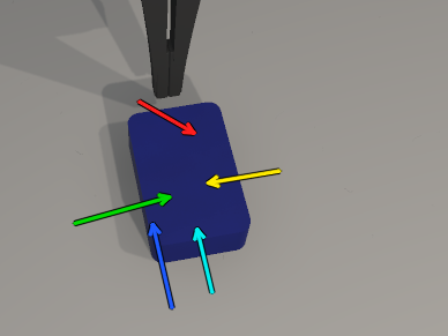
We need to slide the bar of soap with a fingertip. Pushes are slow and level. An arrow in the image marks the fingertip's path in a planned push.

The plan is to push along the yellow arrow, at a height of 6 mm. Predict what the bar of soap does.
It slides along with almost no turn.
